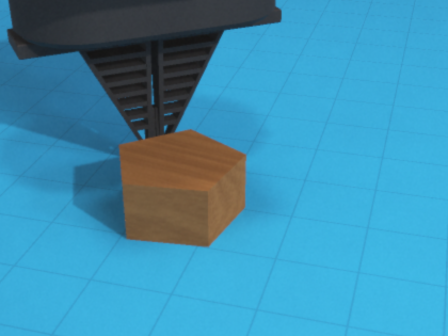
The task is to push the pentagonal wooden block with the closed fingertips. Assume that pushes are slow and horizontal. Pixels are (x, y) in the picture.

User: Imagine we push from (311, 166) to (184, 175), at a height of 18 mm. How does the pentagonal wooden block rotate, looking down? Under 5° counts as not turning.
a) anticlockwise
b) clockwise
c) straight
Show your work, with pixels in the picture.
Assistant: In the picture, it goes mostly left.
The center of mass is at (178, 186). Projected to the push's height, it's at (177, 176).
The push's line passes through the center of mass.
Pushing left, through the center of mass, slides it with almost no turn.
Answer: c
